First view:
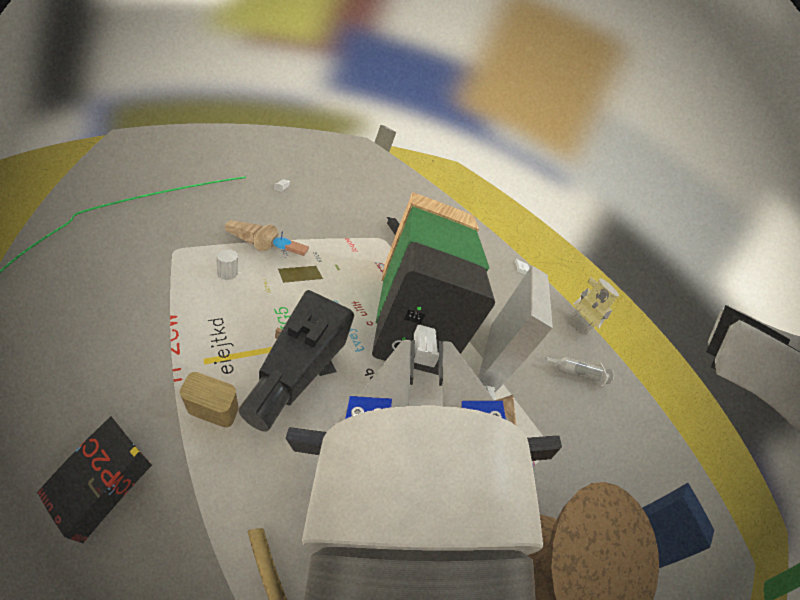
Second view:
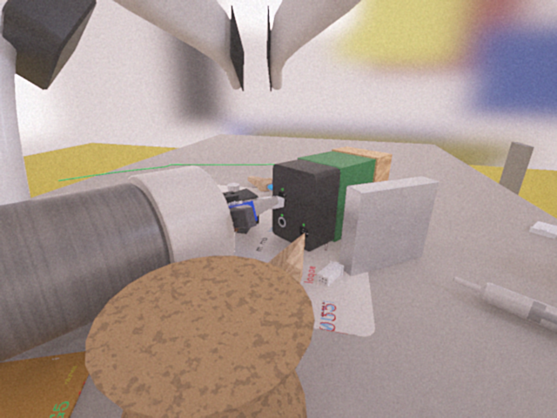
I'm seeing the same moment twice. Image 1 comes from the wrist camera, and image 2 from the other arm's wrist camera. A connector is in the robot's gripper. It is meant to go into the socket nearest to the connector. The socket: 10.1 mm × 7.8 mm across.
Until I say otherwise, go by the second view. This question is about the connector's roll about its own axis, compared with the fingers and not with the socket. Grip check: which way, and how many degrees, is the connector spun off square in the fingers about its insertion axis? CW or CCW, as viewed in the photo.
CW 18°
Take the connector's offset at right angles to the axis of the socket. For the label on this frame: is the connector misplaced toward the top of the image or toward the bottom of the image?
Bottom
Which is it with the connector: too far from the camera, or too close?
Too close to the camera, 5 mm.
